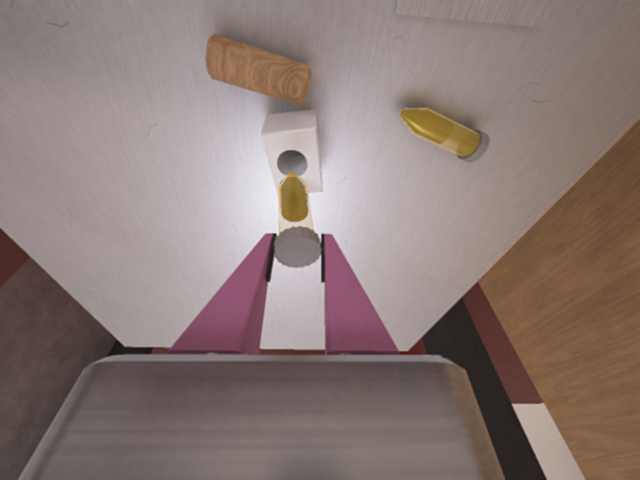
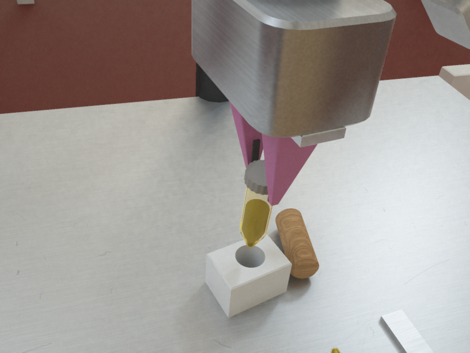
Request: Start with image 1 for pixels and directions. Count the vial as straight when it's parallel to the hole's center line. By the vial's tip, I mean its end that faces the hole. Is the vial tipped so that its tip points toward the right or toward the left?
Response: Its tip points toward the left.

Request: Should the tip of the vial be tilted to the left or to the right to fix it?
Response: The tip should be tilted to the right.

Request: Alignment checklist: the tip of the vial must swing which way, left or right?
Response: right
